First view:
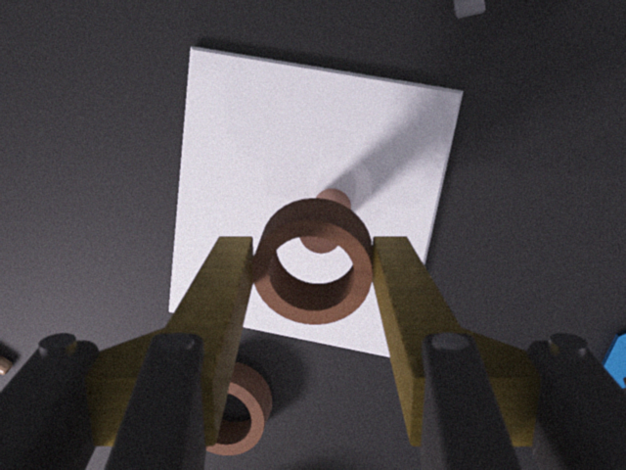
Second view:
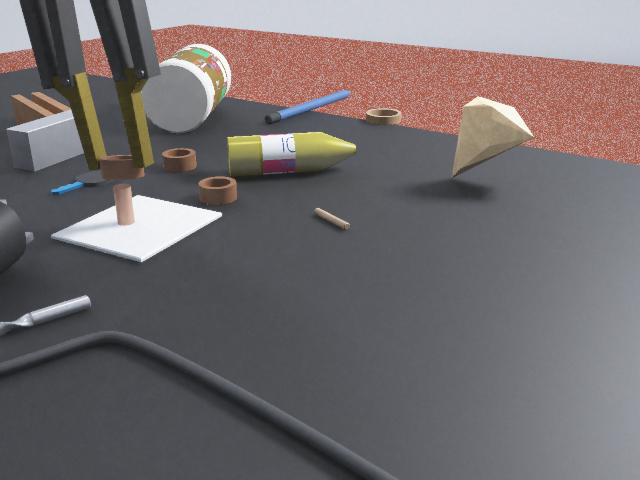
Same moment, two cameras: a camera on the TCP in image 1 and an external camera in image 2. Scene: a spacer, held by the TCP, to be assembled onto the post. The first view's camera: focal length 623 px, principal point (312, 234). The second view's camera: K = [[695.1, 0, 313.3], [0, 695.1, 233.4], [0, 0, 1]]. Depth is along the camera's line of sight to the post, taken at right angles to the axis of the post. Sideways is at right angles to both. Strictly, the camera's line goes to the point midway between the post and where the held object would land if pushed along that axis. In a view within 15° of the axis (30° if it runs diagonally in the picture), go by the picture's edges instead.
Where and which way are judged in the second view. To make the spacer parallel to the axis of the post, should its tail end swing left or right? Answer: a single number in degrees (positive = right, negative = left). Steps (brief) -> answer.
Leading end at (122, 176)
10 mm back along its center line: (121, 159)
If it were straight, that would be at (120, 160)
The difference has a component of 1.0 px right
At about 1.76 px/mm, that's 1.0 / 1.76 = 0.6 mm
Its tail end leans asin(0.6 / 10) = 3° that way, so its leading end points left
Answer: -3

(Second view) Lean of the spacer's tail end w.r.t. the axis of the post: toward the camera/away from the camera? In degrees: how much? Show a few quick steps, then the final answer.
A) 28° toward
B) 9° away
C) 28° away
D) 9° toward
If it were straight, the spacer would be seen about 72° from end-on
It's seen about 81° from end-on
Its tail end leans 81 - 72 = 9° away from the camera, so its leading end points toward the camera
Answer: B

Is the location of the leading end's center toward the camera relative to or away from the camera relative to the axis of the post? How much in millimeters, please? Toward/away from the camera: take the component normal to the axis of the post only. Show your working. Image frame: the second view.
The second view: leading end at (122, 176), post at (121, 186)
The first view: leading end at (316, 248), post at (320, 232)
Let g be the gap along the axis, d the offset away from the second view's camera, and s the offset to the right in the second view
s ≈ 1.3 mm
In the second view it looks 5.7 mm out along the axis: 0.95 g + 0.33 d = 5.7
In the first view it looks 0.7 mm across the axis (right is positive): 0.86 d - 0.5 s = 0.7
Solving: g = 5.5 mm, d = 1.6 mm
Answer: away, 1.6 mm

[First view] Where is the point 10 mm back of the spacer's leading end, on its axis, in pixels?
(312, 271)

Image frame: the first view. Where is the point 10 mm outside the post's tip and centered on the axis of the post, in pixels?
(314, 246)

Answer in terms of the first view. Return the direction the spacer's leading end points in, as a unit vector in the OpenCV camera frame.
[0.09, -0.45, 0.89]

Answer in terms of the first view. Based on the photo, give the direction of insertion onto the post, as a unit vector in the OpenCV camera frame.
[0.15, -0.30, 0.94]

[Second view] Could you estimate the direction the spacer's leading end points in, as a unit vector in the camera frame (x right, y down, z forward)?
[0.00, 0.97, 0.24]

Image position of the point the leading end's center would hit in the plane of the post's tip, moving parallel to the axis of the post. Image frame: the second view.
(123, 185)

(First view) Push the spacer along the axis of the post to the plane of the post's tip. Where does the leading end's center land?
(319, 241)
